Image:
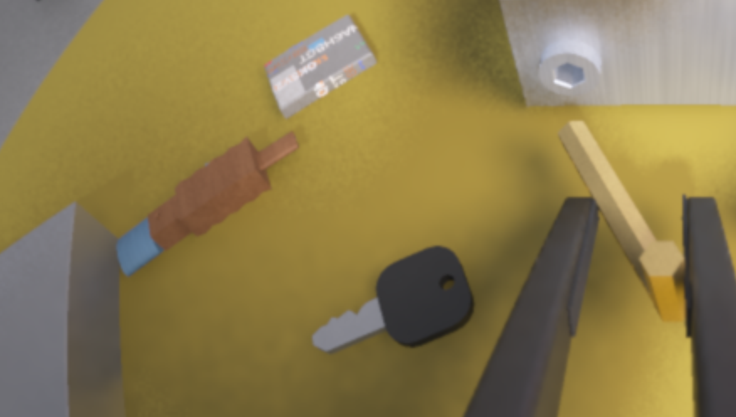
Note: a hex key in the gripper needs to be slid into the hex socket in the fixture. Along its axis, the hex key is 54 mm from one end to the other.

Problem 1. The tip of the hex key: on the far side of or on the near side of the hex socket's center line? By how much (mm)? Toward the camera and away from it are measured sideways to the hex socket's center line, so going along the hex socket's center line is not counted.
Far side, 3.0 mm
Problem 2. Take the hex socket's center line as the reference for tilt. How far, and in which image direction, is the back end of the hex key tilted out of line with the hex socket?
27° to the right
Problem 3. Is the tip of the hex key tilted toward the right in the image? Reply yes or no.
no
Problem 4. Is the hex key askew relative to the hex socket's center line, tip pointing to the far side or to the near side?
Far side
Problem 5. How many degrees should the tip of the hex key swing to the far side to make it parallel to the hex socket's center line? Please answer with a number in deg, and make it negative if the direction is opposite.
-9
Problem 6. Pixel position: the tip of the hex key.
(571, 130)
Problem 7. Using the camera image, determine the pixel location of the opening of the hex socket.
(569, 75)
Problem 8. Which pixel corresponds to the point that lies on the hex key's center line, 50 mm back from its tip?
(670, 297)
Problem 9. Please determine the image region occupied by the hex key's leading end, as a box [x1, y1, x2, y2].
[559, 121, 583, 140]
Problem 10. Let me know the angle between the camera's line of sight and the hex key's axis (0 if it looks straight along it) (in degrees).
49 deg
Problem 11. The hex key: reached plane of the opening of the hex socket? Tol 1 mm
No
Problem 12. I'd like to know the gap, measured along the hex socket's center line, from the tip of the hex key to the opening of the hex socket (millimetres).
15.1 mm
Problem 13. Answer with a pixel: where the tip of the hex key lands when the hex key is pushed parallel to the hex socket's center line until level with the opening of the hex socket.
(576, 84)
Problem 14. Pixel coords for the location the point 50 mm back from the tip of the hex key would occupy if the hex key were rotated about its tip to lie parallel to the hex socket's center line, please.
(551, 328)
